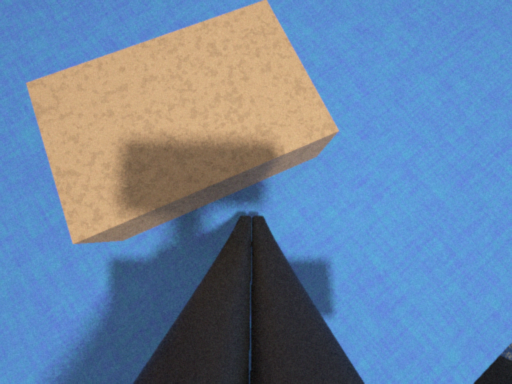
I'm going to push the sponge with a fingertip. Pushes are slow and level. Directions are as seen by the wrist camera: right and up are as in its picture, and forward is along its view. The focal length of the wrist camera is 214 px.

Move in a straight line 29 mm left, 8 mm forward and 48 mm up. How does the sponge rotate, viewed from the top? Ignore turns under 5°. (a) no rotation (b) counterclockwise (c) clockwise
a

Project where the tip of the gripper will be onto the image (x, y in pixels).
(195, 131)

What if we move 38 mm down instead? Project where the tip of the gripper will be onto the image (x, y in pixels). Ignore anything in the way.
(251, 308)

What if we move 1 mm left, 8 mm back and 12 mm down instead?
(248, 258)

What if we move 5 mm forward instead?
(251, 226)
